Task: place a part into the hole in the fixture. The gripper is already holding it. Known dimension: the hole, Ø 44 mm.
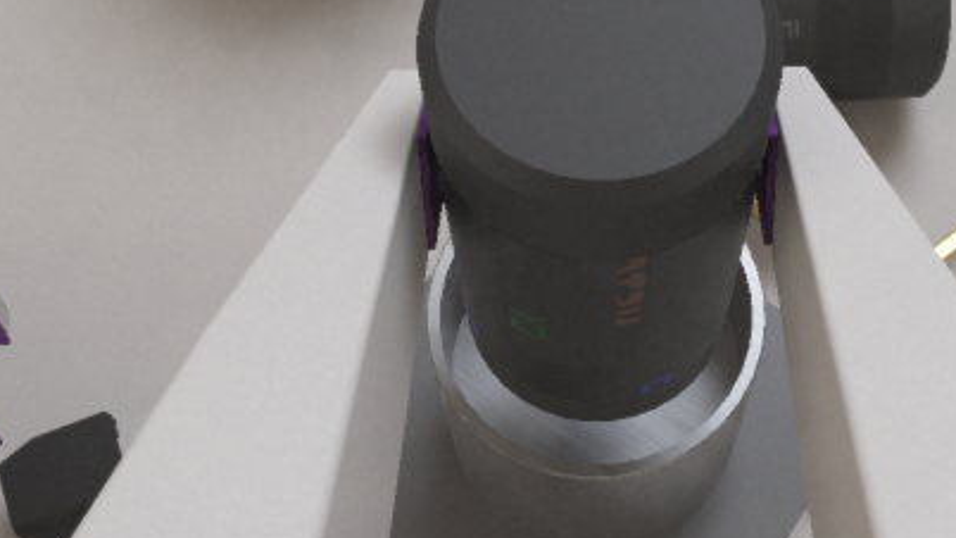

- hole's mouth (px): x=596, y=310
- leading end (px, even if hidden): x=597, y=300
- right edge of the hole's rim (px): x=752, y=312
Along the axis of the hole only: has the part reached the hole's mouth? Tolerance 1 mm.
no
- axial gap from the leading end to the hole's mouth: 6.1 mm
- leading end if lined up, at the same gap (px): x=597, y=294
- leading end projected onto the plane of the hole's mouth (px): x=597, y=316
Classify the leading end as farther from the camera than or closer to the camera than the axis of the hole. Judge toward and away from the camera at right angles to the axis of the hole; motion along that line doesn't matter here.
closer
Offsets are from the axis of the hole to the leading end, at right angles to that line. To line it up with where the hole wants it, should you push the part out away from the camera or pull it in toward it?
Push out
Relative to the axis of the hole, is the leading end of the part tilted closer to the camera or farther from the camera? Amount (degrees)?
0 deg
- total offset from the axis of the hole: 0.8 mm
